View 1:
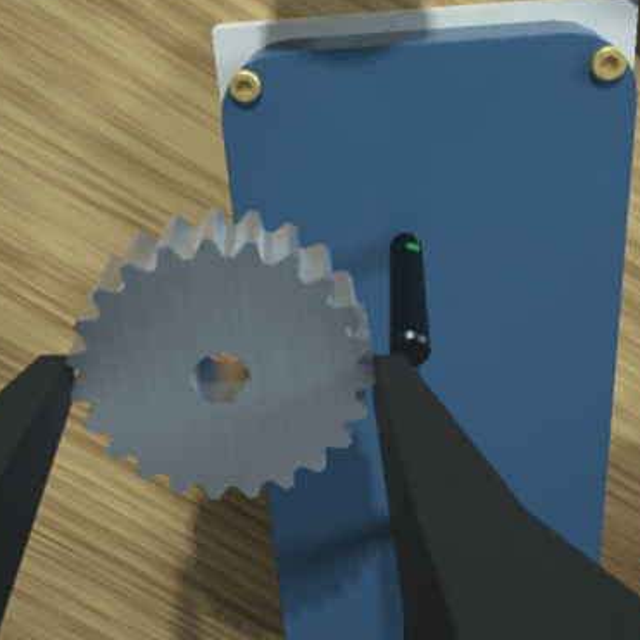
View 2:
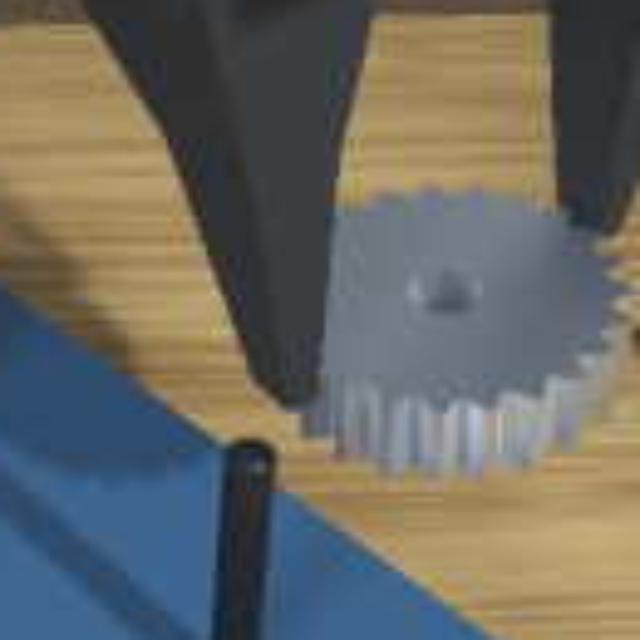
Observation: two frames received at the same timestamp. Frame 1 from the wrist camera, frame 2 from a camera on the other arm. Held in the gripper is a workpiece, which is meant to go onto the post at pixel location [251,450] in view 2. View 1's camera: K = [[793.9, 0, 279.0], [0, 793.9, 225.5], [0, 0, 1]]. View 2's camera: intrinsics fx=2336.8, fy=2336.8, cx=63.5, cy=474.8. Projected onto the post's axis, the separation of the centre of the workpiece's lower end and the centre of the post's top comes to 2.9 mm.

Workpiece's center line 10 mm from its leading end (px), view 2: [446, 295]
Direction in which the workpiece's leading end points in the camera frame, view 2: [0.09, 0.73, 0.68]
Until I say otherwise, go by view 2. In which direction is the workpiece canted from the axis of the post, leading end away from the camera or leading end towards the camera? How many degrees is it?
5° away
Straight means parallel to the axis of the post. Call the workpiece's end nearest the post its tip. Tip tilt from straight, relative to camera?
5° away from the camera.
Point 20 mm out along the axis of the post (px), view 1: [413, 436]
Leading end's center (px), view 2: [445, 360]
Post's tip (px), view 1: [410, 352]
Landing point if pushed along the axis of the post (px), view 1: [229, 329]
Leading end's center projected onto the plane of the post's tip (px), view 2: [442, 380]
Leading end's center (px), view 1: [225, 339]
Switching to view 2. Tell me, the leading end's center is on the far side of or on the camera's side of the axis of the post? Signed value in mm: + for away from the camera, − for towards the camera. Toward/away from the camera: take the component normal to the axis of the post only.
+18
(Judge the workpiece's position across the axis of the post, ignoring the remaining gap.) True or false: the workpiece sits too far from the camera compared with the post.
True
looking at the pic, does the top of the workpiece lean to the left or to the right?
left
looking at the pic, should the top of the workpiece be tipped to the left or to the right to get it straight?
right
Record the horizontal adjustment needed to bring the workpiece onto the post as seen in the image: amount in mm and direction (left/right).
21 mm left
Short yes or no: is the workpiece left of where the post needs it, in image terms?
No
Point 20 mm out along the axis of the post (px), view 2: [263, 307]
